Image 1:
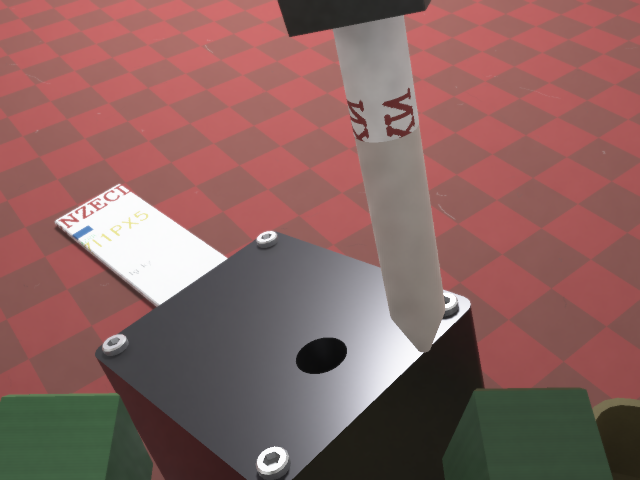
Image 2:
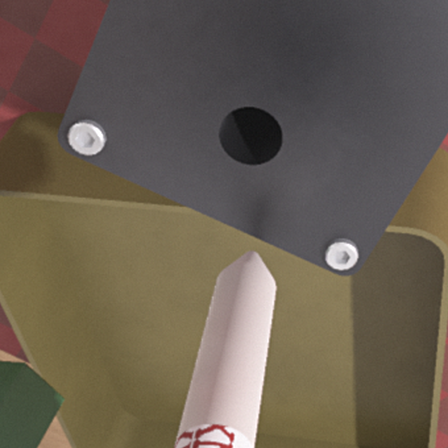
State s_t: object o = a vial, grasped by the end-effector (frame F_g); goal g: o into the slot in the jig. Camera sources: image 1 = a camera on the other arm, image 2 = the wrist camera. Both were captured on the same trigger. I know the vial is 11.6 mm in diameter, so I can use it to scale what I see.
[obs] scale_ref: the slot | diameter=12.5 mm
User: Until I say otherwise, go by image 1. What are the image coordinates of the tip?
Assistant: (424, 348)
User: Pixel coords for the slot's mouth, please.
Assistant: (321, 355)
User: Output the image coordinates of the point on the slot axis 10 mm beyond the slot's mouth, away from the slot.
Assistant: (310, 322)
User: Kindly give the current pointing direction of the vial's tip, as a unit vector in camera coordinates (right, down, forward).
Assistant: [0.21, 0.84, 0.50]
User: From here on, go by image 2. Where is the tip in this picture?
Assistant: (251, 256)
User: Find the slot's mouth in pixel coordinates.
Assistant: (250, 136)
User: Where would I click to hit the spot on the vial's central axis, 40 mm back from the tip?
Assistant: (224, 395)
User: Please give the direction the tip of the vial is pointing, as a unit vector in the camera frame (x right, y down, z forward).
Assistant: [-0.02, -0.50, 0.87]
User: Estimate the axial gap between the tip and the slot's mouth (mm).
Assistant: 4 mm
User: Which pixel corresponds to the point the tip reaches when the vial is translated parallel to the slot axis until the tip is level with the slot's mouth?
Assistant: (254, 247)
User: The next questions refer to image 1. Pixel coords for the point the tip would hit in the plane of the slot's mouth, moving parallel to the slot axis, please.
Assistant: (426, 360)
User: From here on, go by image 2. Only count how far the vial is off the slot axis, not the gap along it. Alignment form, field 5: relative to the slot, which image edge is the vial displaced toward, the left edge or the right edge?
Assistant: Right edge
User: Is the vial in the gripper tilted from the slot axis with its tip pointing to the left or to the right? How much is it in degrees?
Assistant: left, 1 degree
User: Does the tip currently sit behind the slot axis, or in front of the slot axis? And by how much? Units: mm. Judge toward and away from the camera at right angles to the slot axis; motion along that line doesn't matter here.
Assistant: behind, 25 mm
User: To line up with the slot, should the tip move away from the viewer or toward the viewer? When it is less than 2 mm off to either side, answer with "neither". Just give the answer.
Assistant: toward
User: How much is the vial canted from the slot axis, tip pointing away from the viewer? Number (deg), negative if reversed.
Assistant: -2
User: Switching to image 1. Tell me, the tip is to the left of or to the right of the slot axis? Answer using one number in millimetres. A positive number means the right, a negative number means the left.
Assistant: 23
